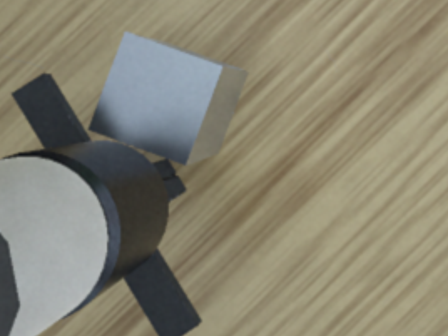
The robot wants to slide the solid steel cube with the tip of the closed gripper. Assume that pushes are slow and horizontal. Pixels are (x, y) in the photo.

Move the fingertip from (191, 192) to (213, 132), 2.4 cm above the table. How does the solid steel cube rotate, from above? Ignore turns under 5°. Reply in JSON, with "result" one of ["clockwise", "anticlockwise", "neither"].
{"result": "anticlockwise"}
